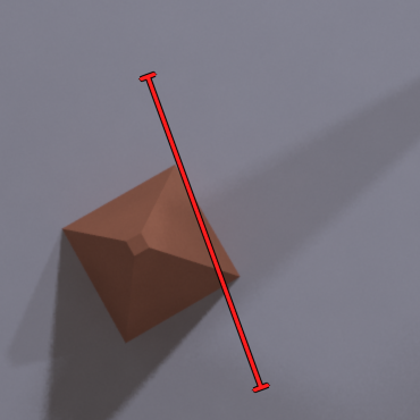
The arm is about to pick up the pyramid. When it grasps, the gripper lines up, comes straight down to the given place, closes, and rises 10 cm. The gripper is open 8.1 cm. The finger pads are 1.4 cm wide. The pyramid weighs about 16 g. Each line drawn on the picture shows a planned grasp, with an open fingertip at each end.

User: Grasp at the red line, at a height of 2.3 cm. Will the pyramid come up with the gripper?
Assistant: No
